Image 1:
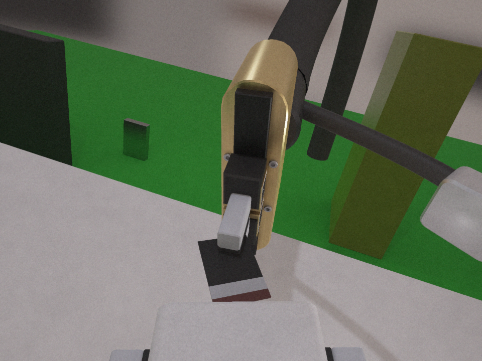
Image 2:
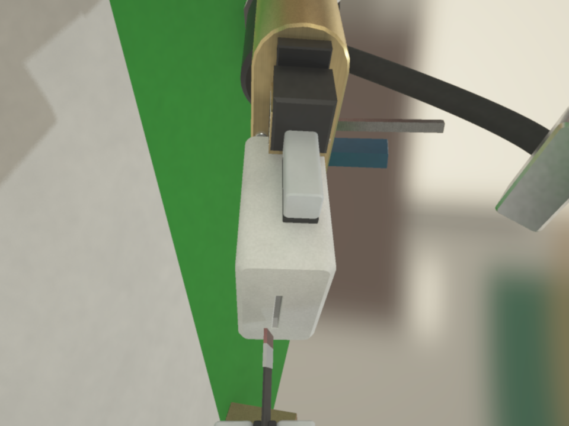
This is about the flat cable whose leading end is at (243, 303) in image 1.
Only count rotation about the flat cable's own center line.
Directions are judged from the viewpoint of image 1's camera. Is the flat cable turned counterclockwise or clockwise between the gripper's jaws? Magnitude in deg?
clockwise, 5°
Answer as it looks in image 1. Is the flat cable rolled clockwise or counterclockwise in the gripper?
clockwise
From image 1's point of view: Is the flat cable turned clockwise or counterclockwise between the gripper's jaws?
clockwise
